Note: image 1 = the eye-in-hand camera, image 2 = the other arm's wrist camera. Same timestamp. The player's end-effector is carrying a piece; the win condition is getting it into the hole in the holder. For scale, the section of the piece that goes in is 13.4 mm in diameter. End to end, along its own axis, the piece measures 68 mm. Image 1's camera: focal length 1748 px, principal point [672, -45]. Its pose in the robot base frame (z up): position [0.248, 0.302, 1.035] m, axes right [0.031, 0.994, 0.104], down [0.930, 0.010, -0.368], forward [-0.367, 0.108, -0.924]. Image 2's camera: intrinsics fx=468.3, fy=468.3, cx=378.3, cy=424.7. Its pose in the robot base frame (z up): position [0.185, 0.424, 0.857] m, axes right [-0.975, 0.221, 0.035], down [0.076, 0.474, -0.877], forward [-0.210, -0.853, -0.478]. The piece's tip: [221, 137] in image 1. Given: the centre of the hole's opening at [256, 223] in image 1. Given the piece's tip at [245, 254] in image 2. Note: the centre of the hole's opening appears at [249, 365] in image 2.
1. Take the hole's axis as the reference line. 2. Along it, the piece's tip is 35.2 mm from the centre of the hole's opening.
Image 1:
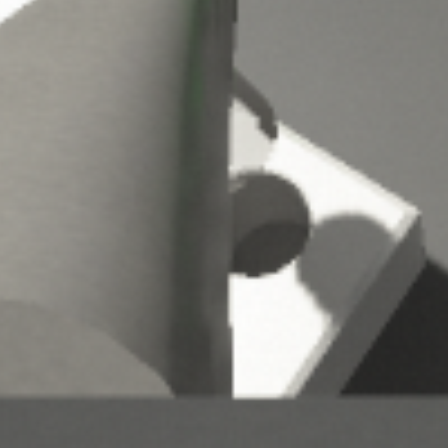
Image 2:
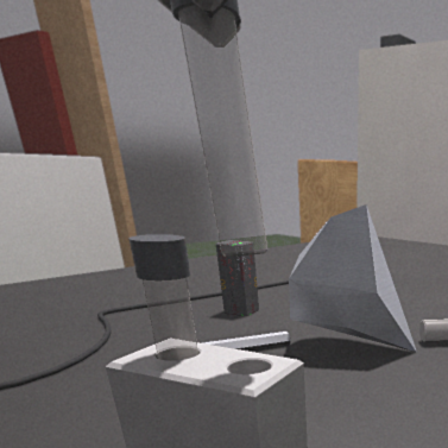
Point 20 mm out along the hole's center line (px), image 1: [237, 186]
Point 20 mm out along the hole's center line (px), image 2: [243, 305]
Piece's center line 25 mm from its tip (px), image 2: [229, 158]
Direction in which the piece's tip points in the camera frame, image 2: [0.06, 0.92, 0.40]
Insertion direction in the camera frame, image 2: [-0.03, 0.88, 0.48]
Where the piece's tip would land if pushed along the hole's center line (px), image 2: [256, 365]
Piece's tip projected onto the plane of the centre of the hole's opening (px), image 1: [256, 207]
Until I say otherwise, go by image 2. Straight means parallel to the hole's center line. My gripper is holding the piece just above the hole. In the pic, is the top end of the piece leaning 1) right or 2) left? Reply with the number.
2
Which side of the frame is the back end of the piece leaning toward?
Left
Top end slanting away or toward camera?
away
